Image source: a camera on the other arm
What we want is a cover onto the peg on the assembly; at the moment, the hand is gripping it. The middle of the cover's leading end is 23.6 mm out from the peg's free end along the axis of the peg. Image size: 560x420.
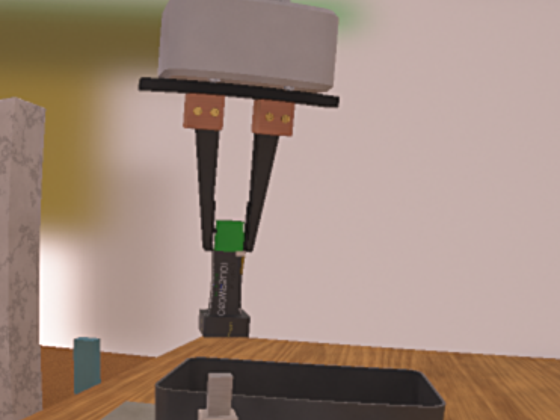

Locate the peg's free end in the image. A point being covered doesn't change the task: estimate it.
(220, 375)
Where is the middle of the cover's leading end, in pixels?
(223, 332)
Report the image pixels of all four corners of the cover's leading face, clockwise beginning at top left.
(197, 328), (241, 328), (249, 337), (203, 338)
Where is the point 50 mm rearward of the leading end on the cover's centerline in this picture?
(229, 237)
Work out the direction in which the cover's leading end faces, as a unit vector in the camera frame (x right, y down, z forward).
[-0.06, 0.97, 0.25]
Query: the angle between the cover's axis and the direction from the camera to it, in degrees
73°
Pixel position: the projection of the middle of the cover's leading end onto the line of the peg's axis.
(223, 332)
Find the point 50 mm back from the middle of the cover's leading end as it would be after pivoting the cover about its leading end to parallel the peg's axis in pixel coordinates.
(229, 237)
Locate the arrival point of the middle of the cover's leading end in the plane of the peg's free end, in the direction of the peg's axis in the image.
(220, 375)
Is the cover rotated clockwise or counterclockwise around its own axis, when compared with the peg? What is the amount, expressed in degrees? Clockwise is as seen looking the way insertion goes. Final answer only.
0°
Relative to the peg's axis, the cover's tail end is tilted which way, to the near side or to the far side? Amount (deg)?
0°
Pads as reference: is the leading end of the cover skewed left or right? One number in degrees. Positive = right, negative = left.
0
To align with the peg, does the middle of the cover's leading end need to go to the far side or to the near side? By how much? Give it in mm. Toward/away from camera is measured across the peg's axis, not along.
Unclear from this view: somewhere between 5.0 mm to the near side and 5.0 mm to the far side. I'd look again from closer, or from another side.
